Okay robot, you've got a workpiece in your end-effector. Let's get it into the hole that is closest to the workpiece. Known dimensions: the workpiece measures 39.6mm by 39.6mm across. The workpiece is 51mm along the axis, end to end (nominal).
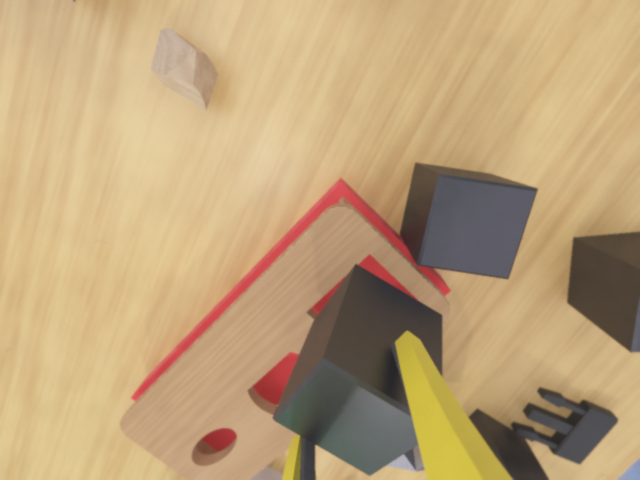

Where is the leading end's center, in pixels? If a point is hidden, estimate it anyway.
[373, 316]
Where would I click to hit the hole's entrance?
[368, 312]
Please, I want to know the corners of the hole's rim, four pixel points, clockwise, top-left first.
[306, 312], [369, 253], [432, 313], [367, 366]
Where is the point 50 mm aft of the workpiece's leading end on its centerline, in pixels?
[349, 424]
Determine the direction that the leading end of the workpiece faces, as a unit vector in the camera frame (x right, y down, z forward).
[0.27, -0.50, 0.82]
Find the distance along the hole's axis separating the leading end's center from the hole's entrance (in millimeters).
15.6 mm
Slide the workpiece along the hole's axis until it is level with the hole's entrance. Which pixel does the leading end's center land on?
[370, 299]
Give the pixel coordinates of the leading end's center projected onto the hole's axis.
[371, 330]
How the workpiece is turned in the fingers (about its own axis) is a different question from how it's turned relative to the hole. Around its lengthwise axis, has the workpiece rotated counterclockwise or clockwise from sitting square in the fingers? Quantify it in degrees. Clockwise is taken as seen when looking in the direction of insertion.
Counterclockwise, 10 deg
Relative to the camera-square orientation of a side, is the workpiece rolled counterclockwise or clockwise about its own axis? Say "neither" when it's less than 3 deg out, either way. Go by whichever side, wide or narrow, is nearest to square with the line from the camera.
Clockwise
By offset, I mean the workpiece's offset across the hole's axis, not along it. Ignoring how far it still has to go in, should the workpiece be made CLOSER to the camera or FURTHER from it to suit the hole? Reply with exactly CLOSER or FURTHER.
FURTHER
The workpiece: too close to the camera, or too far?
Too close
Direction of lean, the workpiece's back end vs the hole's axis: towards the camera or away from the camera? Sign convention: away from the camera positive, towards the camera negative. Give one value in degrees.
11
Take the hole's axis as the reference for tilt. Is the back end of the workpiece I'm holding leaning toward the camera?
No.
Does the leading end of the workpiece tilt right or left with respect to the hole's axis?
Right
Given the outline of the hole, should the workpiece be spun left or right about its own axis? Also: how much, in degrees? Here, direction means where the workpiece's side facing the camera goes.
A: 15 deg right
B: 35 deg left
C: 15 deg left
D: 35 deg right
A
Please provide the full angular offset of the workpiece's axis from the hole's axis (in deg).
19 deg
